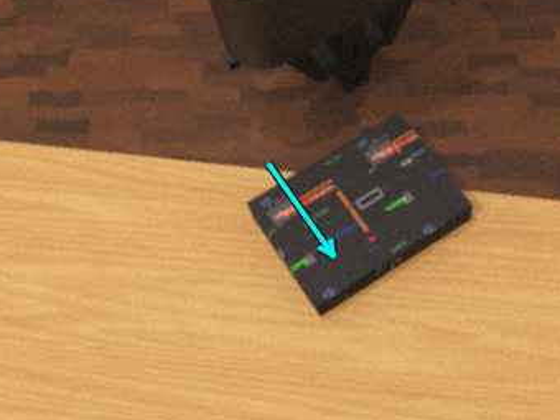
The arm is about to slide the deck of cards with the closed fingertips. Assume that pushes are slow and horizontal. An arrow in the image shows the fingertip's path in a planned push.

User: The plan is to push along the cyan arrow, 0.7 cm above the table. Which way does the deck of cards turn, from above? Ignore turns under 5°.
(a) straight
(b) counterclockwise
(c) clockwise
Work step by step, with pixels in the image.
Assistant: The push goes from (269, 164) to (332, 255).
In the image, it goes mostly down.
The center of mass is at (360, 211).
The push's line passes left of the center of mass.
Pushing down, left of the center of mass, turns it counterclockwise.
Answer: b
